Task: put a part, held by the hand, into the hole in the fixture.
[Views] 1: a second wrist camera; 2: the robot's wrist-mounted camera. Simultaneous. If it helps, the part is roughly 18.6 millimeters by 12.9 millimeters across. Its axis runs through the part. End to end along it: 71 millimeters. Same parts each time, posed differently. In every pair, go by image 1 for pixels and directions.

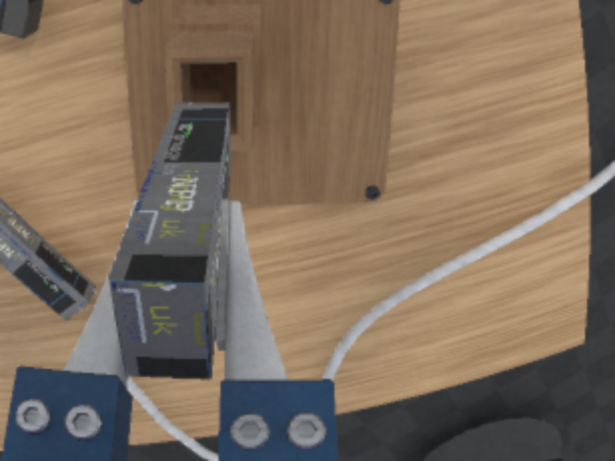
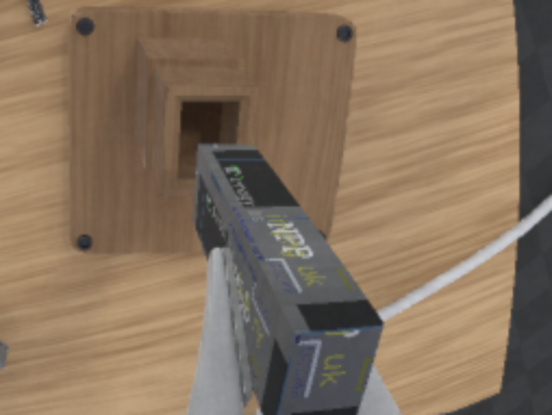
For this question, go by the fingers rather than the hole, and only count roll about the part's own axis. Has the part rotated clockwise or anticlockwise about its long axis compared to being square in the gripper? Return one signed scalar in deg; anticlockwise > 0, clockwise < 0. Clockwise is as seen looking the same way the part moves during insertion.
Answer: 0

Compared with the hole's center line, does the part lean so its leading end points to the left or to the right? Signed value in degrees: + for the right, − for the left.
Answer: 0

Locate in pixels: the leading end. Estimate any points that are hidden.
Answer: (203,138)

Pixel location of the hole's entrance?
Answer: (209,101)

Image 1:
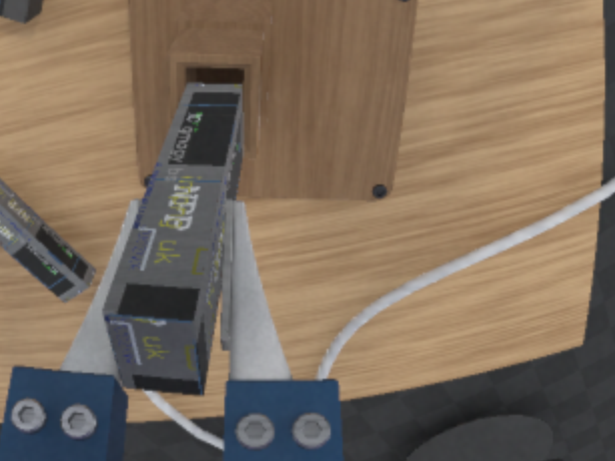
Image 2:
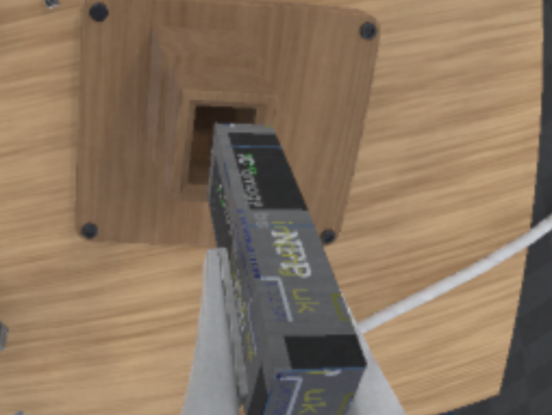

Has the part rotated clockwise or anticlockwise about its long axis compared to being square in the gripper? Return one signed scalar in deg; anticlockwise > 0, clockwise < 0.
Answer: 0

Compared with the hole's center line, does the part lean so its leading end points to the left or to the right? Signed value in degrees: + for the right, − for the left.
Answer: 1

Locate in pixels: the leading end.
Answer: (216,117)

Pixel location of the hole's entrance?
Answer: (213,108)

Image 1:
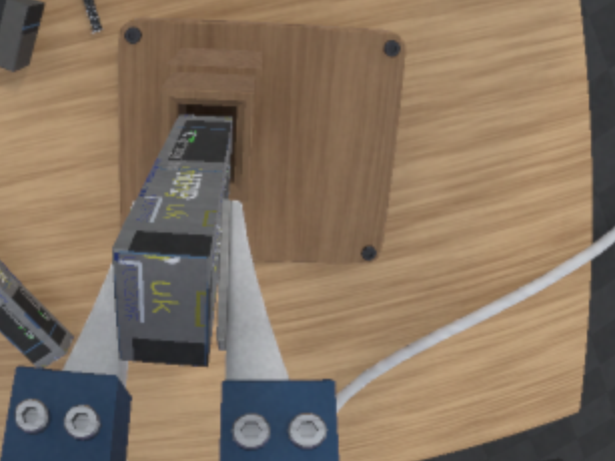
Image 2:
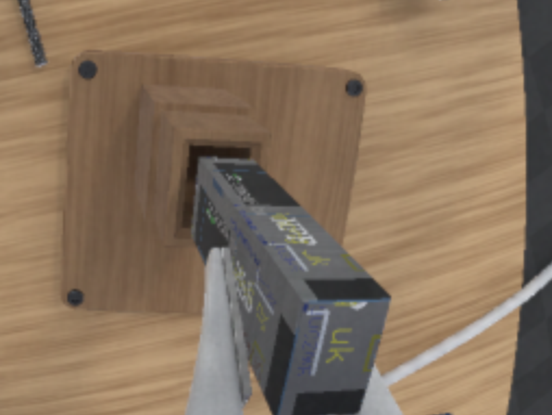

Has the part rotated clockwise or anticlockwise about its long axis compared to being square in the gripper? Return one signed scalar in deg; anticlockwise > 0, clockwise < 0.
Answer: -3

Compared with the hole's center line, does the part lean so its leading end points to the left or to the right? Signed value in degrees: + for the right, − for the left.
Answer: 0

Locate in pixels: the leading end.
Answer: (204,152)

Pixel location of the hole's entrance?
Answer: (205,146)

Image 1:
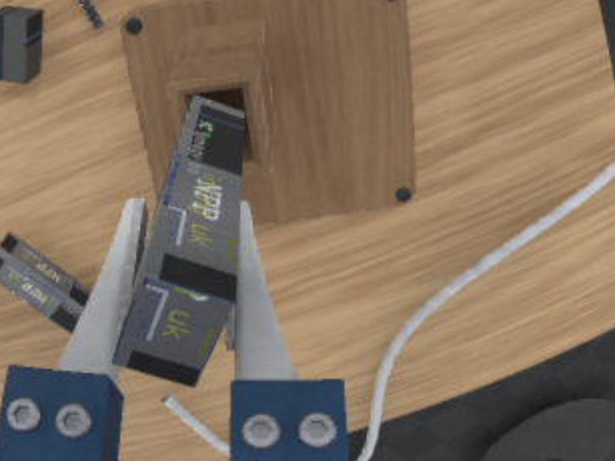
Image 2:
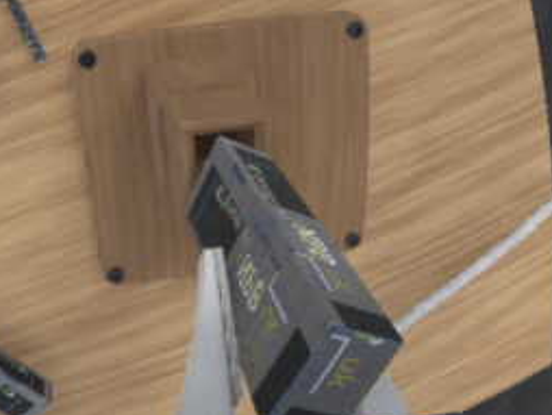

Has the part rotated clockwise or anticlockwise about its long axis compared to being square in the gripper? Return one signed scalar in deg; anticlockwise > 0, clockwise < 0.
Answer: -21

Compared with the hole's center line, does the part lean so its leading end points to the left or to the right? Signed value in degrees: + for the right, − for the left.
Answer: -1

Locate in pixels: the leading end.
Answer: (207,136)

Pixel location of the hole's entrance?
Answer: (219,131)

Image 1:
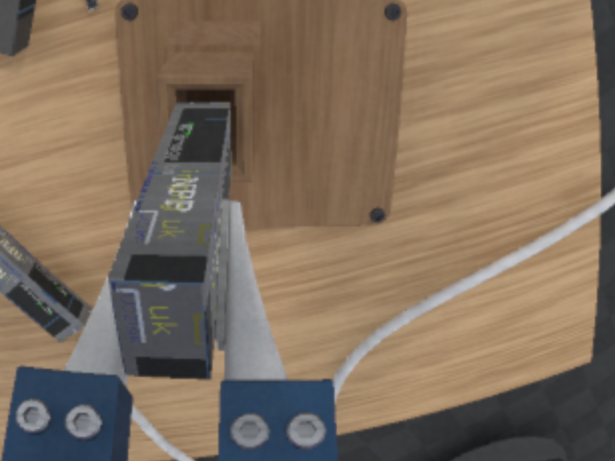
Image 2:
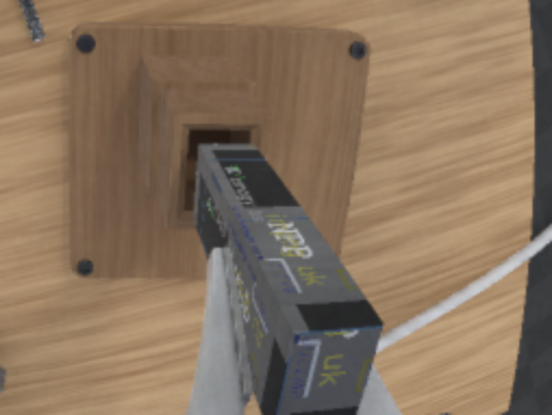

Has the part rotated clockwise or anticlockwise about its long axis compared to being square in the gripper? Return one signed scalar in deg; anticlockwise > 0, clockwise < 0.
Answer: 0

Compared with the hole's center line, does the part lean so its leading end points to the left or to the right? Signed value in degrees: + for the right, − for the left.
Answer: 0

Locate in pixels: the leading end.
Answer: (204,138)

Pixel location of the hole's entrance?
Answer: (206,131)
